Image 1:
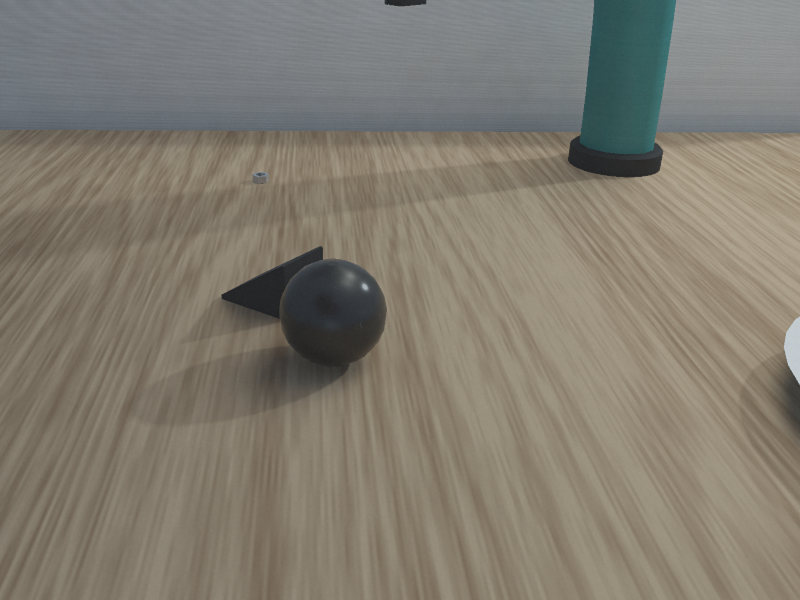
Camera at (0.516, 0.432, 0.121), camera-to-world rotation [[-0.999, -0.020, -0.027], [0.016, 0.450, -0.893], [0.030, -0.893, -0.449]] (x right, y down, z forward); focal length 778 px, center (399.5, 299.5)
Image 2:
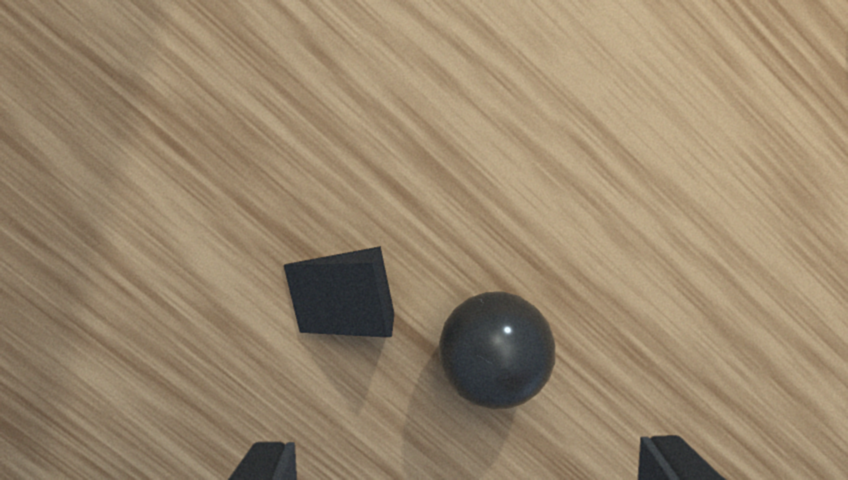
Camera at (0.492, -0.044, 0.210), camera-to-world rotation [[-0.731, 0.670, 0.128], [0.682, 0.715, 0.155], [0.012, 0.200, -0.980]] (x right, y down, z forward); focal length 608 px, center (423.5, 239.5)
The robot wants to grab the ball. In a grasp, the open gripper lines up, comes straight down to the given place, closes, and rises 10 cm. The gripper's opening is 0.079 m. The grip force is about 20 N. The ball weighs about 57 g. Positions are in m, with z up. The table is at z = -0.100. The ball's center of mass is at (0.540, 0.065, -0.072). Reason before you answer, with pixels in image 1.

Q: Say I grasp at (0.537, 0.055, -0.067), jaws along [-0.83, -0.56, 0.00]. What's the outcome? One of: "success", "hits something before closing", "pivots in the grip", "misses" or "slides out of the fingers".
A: Open fingertips: (273, 315) and (399, 280)
Their height above the table: 0.033 m
Way in: clear.
The fingers overlap it by 0.024 m from their tips.
Width at the pads: 0.055 m
Once gripped, the pads press on it about 10° from head-on.
Weight: about 57 g
Center of mass: (333, 312), 0.006 m horizontally from the middle of where it's gripped
The pads can hold that.
Answer: success
